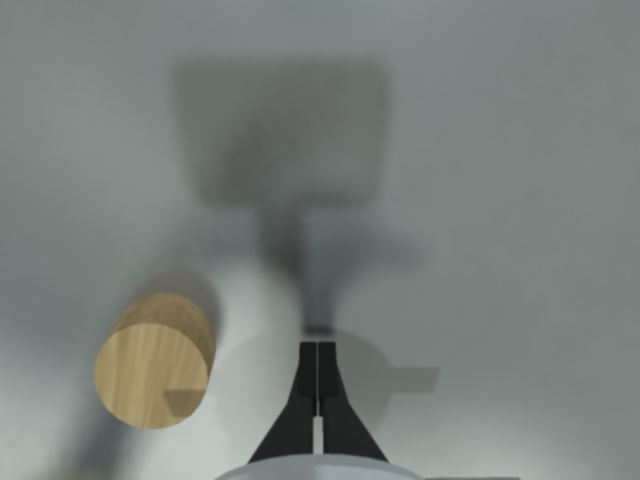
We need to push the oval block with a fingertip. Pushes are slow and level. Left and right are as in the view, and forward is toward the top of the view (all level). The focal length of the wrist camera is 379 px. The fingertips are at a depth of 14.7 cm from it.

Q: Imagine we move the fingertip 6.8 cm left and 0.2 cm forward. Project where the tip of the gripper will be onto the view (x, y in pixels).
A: [139, 350]

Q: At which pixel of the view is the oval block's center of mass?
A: [157, 366]

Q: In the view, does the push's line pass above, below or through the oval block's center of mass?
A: Above it

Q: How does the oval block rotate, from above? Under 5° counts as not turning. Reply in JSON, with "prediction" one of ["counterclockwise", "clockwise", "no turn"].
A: {"prediction": "counterclockwise"}

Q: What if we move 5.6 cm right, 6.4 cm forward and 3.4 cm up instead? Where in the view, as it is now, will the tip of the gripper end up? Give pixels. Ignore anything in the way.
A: [570, 281]
